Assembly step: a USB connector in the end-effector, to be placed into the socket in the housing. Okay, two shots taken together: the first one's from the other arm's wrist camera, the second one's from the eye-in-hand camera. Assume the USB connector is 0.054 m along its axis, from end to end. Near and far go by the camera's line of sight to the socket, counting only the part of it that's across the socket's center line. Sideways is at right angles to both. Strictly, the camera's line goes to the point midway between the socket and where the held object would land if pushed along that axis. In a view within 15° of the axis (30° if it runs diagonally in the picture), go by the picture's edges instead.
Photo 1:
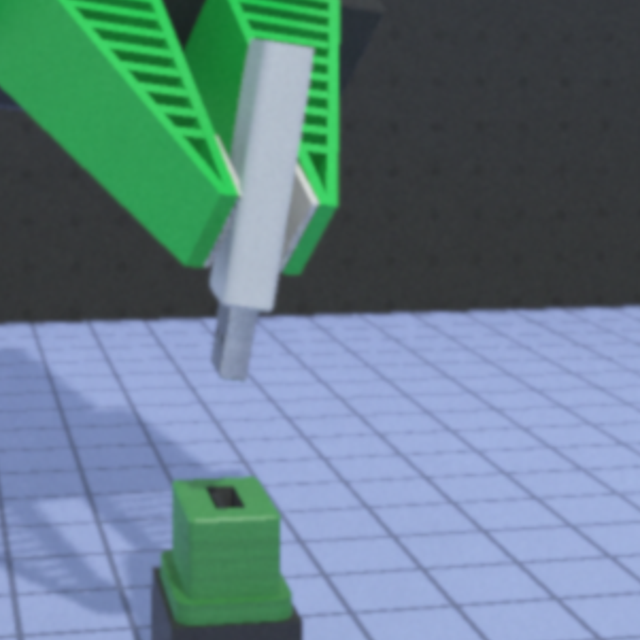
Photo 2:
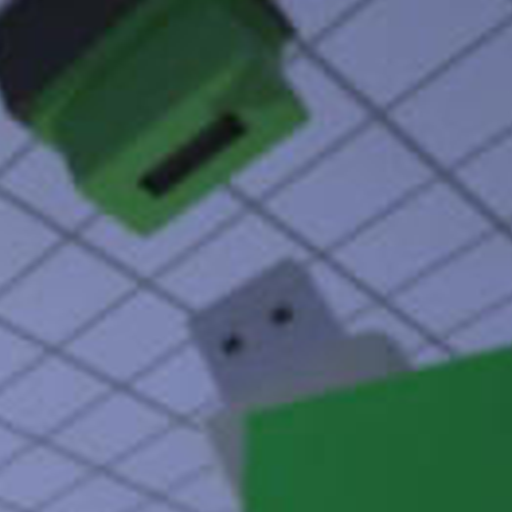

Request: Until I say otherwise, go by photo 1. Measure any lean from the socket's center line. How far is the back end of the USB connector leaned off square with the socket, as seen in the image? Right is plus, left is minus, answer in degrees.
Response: 8°

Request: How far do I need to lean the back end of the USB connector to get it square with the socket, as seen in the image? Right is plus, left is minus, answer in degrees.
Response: -8°

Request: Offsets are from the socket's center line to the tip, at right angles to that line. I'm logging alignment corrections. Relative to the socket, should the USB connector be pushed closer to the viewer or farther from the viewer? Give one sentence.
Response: It should be pushed farther from the viewer.

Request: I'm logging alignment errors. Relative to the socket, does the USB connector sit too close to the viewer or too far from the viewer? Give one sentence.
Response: It sits too close to the viewer.
